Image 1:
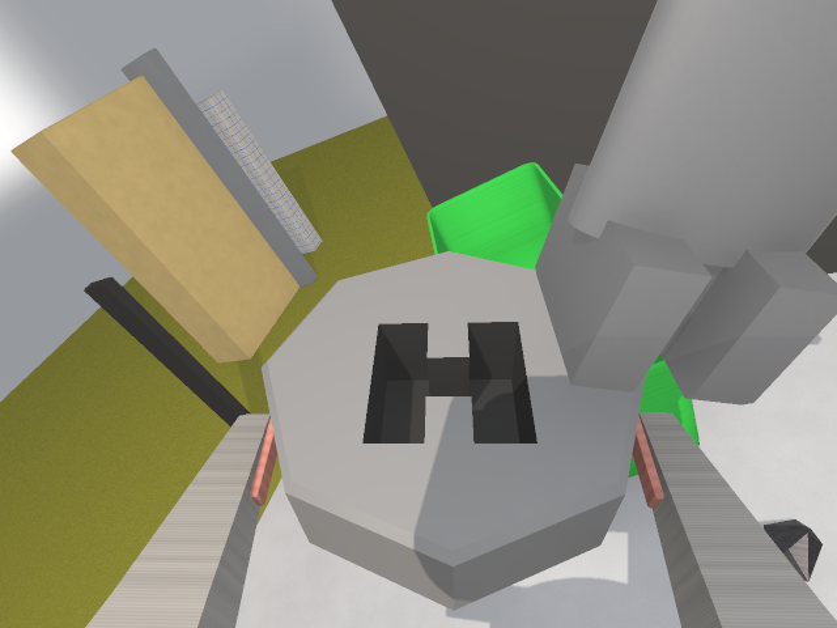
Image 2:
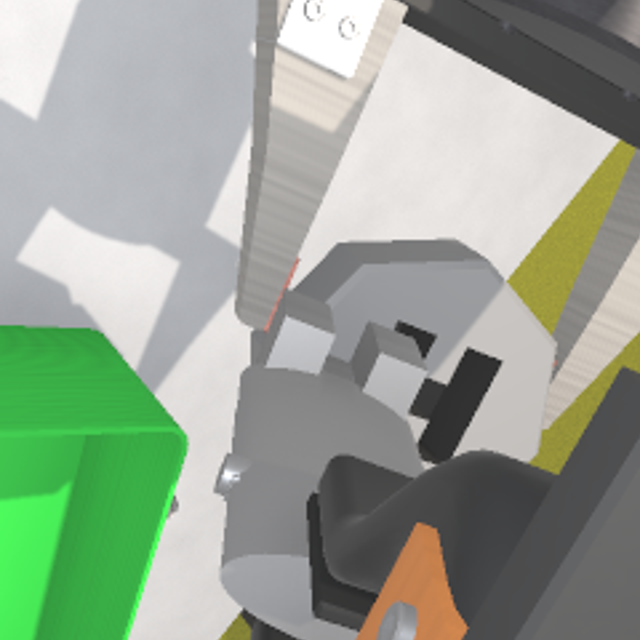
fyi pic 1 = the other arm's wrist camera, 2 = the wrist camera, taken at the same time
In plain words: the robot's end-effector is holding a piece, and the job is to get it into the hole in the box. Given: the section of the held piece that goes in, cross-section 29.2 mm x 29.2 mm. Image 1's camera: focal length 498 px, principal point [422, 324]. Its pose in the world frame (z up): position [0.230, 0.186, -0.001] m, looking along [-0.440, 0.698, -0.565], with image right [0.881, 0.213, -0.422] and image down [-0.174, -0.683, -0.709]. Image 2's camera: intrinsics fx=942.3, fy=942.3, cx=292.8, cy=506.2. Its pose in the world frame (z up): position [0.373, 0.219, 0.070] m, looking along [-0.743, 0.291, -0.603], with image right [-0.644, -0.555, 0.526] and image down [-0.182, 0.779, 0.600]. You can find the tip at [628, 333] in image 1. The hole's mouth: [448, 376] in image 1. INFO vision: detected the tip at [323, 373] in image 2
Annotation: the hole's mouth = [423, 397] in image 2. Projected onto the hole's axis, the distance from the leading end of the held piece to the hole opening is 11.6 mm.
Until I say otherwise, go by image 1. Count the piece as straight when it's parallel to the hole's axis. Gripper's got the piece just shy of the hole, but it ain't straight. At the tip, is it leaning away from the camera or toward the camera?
Toward

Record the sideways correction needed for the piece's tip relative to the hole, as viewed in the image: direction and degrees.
Right, 11°

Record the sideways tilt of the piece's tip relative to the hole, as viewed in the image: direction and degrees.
Left, 11°

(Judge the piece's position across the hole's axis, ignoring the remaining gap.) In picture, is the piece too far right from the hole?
Yes

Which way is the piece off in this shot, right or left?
It's off to the right.

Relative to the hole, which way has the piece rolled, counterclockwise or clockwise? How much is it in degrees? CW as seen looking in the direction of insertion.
Counterclockwise, 2°

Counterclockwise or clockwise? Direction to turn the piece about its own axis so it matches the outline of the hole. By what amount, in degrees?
Clockwise, 2°

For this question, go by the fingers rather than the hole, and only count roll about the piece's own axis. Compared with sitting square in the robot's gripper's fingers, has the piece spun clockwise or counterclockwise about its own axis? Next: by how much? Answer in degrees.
0°
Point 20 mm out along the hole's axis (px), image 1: [446, 297]
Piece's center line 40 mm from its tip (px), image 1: [775, 90]
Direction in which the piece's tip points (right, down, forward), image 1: [-0.17, 0.74, 0.65]
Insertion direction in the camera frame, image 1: [0.05, 0.72, 0.69]
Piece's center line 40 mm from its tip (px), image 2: [332, 449]
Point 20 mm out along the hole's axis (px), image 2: [455, 432]
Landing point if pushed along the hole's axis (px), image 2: [309, 354]
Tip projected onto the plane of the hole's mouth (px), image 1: [613, 377]
